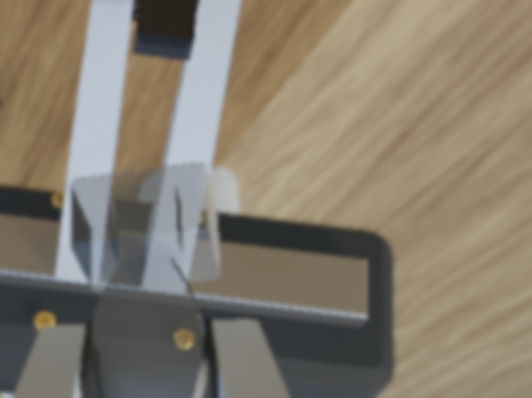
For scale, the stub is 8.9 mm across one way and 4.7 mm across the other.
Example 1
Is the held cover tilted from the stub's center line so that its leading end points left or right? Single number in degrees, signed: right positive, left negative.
-6.4
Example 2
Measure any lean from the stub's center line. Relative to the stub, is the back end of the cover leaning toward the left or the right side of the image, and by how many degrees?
Toward the right side, 6.4 degrees
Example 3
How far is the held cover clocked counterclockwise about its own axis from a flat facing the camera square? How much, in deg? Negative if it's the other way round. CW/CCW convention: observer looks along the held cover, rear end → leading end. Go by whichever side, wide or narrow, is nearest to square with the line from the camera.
9.7
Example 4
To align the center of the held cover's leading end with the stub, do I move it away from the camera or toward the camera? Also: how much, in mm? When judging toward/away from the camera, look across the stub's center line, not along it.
Toward, 4 mm
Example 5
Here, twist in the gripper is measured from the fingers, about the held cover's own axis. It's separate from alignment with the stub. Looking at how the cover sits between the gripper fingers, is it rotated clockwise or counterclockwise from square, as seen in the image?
Counterclockwise
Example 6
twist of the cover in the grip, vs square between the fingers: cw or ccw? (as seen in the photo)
ccw
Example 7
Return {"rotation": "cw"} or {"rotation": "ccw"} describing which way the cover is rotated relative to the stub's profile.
{"rotation": "ccw"}
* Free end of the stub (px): [162, 52]
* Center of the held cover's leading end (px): [145, 197]
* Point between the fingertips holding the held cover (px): [149, 335]
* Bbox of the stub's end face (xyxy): [139, 43, 186, 60]
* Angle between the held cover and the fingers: 40.2 deg
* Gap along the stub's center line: 23 mm
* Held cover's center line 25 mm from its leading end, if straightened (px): [128, 355]
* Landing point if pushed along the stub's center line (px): [158, 71]
